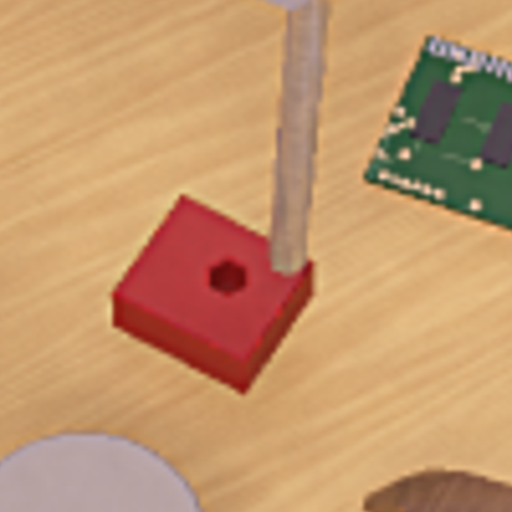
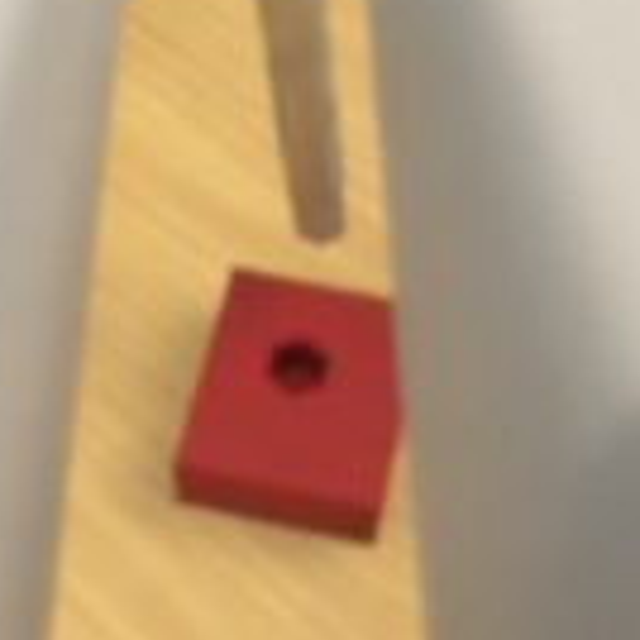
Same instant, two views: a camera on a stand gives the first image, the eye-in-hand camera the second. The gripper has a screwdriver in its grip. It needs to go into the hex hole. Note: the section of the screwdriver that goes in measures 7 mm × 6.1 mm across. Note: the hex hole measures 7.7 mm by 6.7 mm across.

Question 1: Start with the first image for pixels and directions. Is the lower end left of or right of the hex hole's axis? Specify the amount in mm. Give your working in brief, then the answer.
Lower end at (286, 261), hex hole at (227, 275)
Gap along the axis ≈ 14.5 mm
Pushed straight in, it lands at (284, 302)
Its miss has a component of 57.6 px right
Scale that way ≈ 5.39 px/mm
Offset = 57.6 / 5.39 = 10.7 mm
Answer: Right, 10.7 mm
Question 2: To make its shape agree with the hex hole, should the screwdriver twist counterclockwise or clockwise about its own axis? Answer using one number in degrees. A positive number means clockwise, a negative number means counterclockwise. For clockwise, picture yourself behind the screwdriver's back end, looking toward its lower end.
13
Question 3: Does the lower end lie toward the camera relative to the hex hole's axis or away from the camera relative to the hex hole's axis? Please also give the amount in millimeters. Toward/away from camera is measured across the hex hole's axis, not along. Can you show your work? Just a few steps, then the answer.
The first image: lower end at (286, 261), hex hole at (227, 275)
The second image: lower end at (321, 224), hex hole at (297, 364)
Let g be the gap along the axis, d the offset away from the first image's camera, and s the offset to the right in the first image
s ≈ 10.7 mm
In the first image it looks 2.7 mm out along the axis: 0.52 g + 0.85 d - 0.01 s = 2.7
In the second image it looks 17.1 mm out along the axis: 0.43 g - 0.31 d + 0.85 s = 17.1
Solving: g = 14.6 mm, d = -5.6 mm
Answer: Toward, 5.6 mm
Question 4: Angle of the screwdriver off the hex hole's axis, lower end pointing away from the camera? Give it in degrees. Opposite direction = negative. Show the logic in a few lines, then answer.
If it were straight, the screwdriver would be seen about 32° from end-on
It's seen about 38° from end-on
Its back end leans 38 - 32 = 6° away from the camera, so its lower end points toward the camera
Answer: -6
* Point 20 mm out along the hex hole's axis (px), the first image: (228, 216)
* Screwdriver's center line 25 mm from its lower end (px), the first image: (294, 172)
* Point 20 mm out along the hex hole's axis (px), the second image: (302, 289)
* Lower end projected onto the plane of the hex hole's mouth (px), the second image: (316, 281)
